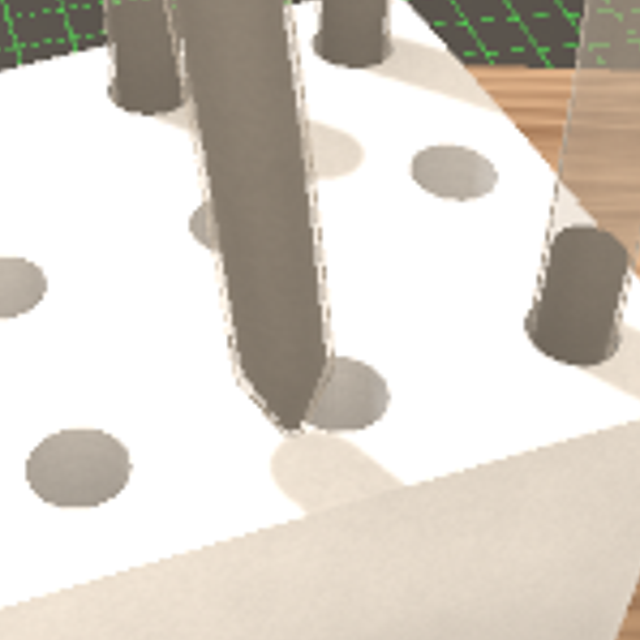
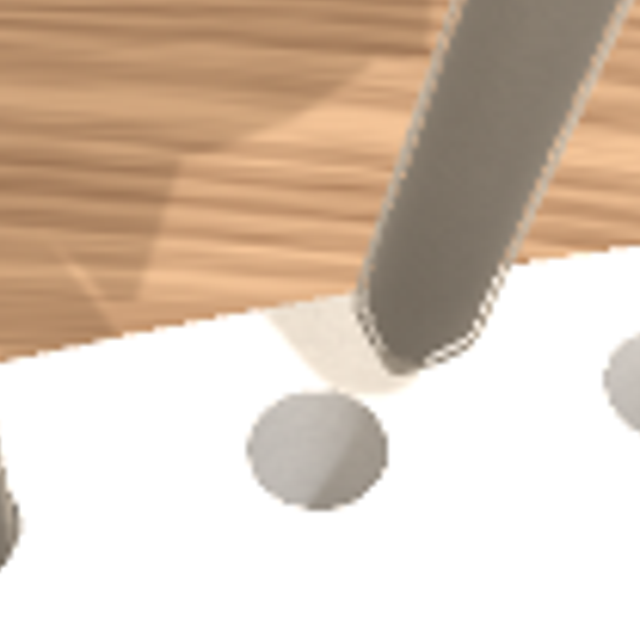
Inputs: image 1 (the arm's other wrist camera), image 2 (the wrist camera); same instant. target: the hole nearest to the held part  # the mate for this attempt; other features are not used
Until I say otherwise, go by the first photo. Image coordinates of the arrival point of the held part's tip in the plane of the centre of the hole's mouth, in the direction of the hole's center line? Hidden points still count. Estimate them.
(290, 445)
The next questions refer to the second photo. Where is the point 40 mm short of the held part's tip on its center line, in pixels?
(525, 39)
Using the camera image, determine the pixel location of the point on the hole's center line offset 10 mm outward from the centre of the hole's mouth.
(322, 376)
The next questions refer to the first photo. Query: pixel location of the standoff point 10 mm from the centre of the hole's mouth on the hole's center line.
(344, 322)
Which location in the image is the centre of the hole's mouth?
(338, 393)
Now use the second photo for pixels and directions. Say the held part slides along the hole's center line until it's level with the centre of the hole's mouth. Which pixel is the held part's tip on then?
(396, 379)
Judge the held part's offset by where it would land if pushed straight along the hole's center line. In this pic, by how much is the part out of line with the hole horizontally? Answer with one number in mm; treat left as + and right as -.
-5.3 mm
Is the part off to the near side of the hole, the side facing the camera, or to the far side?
far
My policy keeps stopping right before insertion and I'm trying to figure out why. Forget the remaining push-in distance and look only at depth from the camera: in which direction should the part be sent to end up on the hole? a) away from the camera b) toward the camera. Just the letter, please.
b
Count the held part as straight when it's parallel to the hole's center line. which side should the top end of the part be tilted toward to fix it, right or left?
left
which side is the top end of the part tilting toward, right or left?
right
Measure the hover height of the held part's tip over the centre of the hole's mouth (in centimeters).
0.24 cm
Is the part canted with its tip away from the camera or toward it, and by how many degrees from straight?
Tip away from the camera, 3.1°
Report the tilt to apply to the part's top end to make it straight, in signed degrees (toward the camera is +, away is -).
-3.1°
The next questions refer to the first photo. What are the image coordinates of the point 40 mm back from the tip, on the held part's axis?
(241, 76)
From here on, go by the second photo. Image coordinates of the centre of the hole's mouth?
(317, 449)
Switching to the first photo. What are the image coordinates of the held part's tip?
(291, 429)
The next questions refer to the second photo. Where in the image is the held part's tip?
(398, 362)
